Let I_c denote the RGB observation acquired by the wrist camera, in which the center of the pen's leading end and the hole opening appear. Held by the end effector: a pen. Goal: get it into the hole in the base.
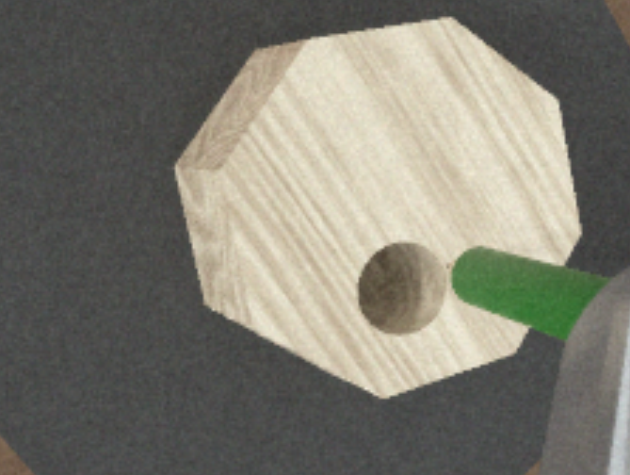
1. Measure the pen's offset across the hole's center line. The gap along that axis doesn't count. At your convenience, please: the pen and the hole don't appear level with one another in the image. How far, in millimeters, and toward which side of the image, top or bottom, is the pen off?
Toward the top, 6.2 mm
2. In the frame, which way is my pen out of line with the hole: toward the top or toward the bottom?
top
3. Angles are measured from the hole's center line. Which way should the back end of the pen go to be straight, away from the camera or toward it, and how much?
Away from the camera, 3.5 degrees.
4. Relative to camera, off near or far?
Far
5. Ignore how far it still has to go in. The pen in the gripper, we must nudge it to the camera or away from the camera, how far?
To the camera, 3.1 mm.
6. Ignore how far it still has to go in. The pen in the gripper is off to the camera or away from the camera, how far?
Away from the camera, 3.1 mm.
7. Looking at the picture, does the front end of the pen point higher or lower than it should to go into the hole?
higher
